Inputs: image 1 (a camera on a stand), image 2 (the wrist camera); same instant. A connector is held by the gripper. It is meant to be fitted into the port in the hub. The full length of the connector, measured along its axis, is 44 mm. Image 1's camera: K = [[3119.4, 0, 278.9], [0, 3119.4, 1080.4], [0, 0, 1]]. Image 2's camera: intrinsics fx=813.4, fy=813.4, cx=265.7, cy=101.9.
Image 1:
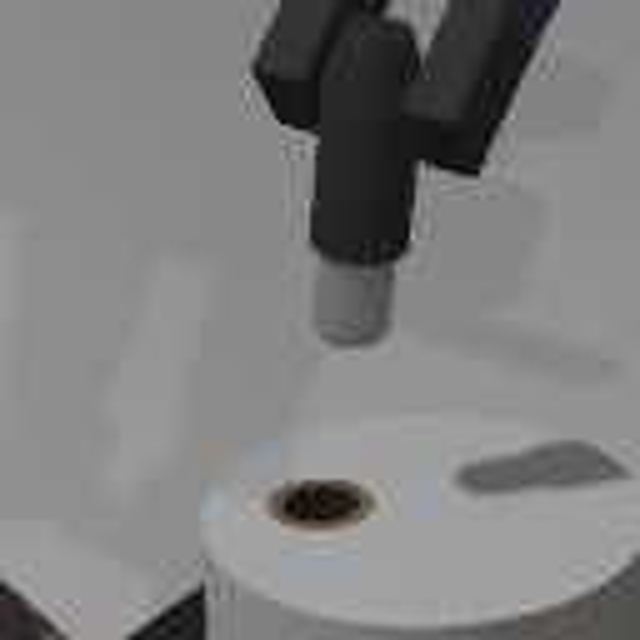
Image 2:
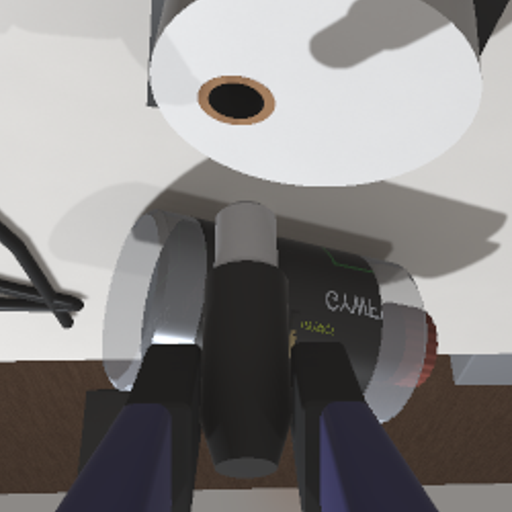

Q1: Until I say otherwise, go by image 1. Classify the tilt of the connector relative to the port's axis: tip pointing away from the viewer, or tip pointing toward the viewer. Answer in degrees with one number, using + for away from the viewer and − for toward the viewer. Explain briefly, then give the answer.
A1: Tip at [349, 336]
30 mm back along its center line: [369, 131]
If it were straight, that would be at [345, 130]
The difference has a component of 1.2 px toward the viewer
At about 2.77 px/mm, that's 1.2 / 2.77 = 0.4 mm
Its tail end leans asin(0.4 / 30) = 1° that way, so its tip points away from the viewer
Answer: 1

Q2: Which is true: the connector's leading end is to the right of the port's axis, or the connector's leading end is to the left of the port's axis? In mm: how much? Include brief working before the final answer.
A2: Tip at [349, 336], port at [320, 504]
Gap along the axis ≈ 26.7 mm
Pushed straight in, it lands at [353, 506]
Its miss has a component of 33.0 px to the right
Scale that way ≈ 6.8 px/mm
Offset = 33.0 / 6.8 = 4.9 mm
Answer: 4.9 mm right

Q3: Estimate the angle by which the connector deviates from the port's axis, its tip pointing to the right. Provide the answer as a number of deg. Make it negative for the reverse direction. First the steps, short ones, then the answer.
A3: Tip at [349, 336]
30 mm back along its center line: [369, 131]
If it were straight, that would be at [345, 130]
The difference has a component of 24.6 px to the right
At about 7.37 px/mm, that's 24.6 / 7.37 = 3.3 mm
Its tail end leans asin(3.3 / 30) = 6° that way, so its tip points to the left
Answer: -6

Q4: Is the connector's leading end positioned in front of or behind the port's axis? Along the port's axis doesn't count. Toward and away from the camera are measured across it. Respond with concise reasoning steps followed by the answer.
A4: Image 1: tip at [349, 336], port at [320, 504]
Image 2: tip at [245, 212], port at [236, 101]
Let g be the gap along the axis, d the offset away from image 1's camera, and s the offset to the right in image 1
s ≈ 4.9 mm
In image 1 it looks 23.2 mm out along the axis: 0.89 g + 0.46 d = 23.2
In image 2 it looks 19.7 mm out along the axis: 0.78 g - 0.52 d - 0.35 s = 19.7
Solving: g = 26.7 mm, d = -1.2 mm
Answer: In front

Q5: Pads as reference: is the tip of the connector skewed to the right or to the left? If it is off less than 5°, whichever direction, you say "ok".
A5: ok
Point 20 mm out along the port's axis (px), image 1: [316, 378]
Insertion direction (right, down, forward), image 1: [0.04, 0.79, 0.62]
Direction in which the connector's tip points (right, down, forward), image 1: [-0.08, 0.78, 0.63]
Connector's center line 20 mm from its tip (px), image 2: [246, 314]
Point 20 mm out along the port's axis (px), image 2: [224, 183]
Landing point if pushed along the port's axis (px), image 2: [259, 98]

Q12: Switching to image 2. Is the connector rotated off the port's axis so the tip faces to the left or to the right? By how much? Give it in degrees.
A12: 6° left

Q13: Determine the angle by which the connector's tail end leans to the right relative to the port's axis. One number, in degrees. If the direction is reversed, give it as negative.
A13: 6
